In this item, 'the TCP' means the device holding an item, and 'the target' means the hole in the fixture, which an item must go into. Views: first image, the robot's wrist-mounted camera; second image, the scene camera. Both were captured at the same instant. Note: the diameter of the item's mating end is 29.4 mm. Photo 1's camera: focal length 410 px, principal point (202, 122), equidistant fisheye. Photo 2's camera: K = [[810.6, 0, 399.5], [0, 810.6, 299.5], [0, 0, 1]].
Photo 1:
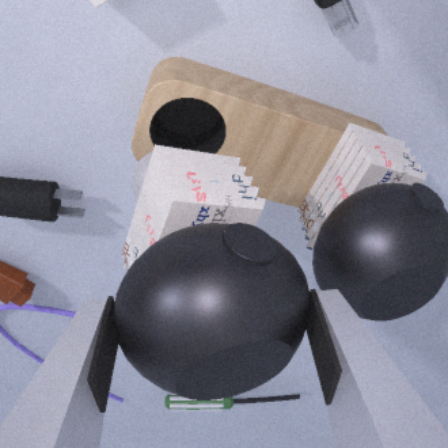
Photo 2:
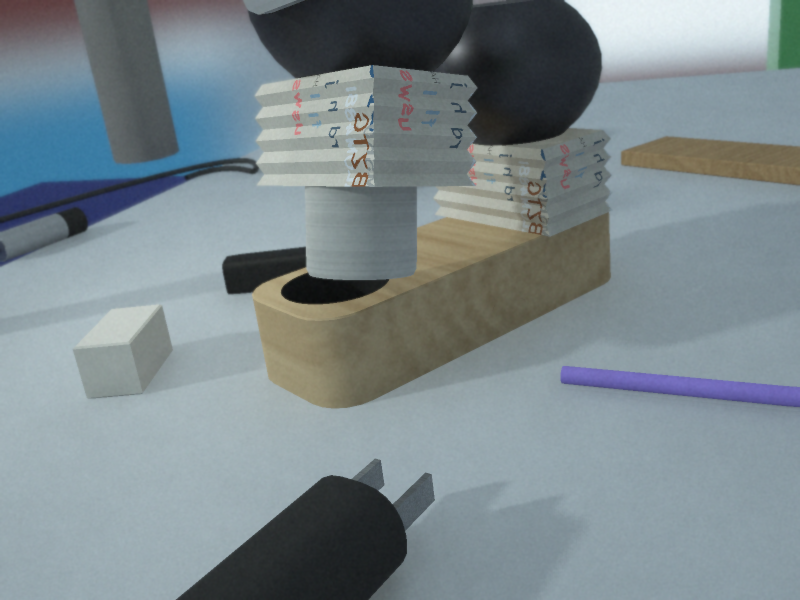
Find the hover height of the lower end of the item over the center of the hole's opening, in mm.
7.8

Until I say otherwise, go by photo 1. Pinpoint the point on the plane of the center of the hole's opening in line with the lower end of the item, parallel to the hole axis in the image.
(166, 165)

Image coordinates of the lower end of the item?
(165, 175)

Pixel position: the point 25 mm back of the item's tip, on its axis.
(178, 213)

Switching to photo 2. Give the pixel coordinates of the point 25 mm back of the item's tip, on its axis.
(361, 179)

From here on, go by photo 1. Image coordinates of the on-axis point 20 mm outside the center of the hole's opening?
(186, 159)

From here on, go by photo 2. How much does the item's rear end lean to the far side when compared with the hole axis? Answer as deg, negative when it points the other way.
+12.1

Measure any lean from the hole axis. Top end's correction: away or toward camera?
toward

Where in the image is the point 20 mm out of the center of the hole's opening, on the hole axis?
(324, 217)

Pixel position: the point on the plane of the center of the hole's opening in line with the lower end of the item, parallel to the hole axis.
(365, 300)

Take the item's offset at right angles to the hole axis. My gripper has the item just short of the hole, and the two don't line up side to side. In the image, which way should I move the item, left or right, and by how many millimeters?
Left, 7.7 mm

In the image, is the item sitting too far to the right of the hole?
Yes

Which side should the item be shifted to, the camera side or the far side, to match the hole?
The far side, 17.6 mm.

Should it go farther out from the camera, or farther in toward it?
Farther out from the camera, 17.6 mm.

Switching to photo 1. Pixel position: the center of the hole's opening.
(187, 132)

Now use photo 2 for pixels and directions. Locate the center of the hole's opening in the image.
(335, 283)

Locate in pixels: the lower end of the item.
(361, 273)
